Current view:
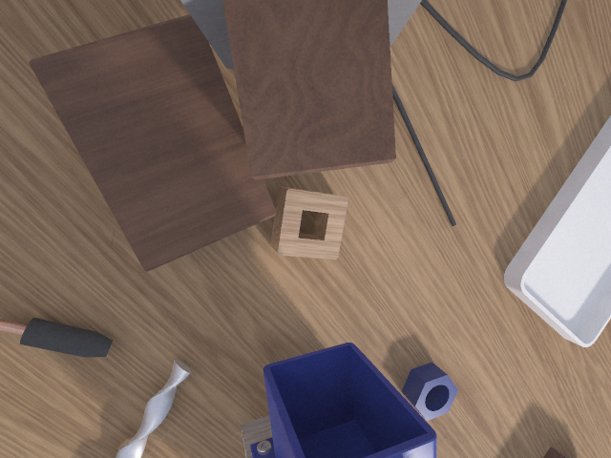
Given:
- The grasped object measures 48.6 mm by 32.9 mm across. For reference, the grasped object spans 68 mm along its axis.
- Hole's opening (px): (335, 394)
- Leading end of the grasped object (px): (317, 166)
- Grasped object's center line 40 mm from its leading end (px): (300, 14)
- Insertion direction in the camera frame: [0.10, 0.97, 0.24]
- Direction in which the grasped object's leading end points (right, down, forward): [0.12, 0.96, 0.24]
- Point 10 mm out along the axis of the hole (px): (333, 368)
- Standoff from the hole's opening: 0.0756 m
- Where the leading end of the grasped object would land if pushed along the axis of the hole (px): (335, 387)
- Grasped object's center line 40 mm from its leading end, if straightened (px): (304, 14)
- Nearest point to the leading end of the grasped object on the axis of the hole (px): (316, 167)

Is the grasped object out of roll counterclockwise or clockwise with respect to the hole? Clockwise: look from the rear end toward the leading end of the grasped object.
Clockwise

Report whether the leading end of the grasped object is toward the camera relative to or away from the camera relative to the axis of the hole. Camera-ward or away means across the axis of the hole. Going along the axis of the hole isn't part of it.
Away

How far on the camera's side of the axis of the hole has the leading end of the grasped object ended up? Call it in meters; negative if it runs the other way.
-0.0036
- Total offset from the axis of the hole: 0.0036 m
